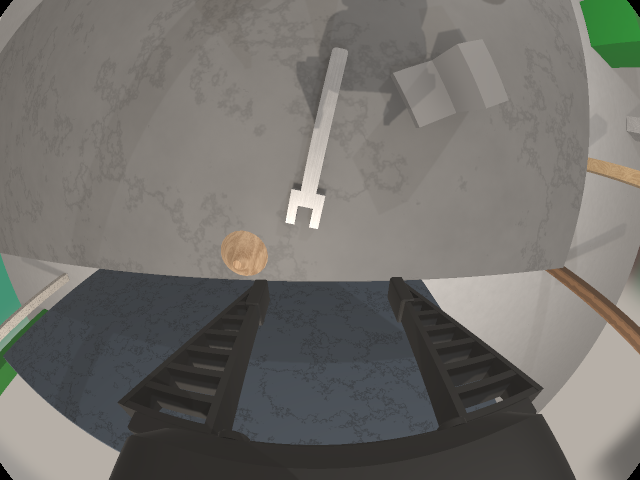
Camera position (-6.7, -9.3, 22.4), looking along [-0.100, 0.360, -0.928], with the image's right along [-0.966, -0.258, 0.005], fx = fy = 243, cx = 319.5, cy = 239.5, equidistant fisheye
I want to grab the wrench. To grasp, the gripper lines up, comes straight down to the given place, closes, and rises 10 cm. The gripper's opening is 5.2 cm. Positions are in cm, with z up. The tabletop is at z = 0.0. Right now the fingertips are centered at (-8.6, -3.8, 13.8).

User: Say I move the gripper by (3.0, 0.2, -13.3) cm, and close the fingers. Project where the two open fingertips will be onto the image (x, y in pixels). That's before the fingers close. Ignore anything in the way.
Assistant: (265, 204) and (320, 203)

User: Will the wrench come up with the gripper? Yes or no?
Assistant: No

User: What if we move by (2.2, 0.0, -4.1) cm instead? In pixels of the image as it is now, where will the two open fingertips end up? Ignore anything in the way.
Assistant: (245, 242) and (334, 240)

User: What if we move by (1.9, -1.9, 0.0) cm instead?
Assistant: (230, 239) and (361, 237)

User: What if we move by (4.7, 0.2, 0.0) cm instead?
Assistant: (173, 266) and (281, 268)

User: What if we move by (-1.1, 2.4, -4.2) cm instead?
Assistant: (291, 287) and (373, 285)
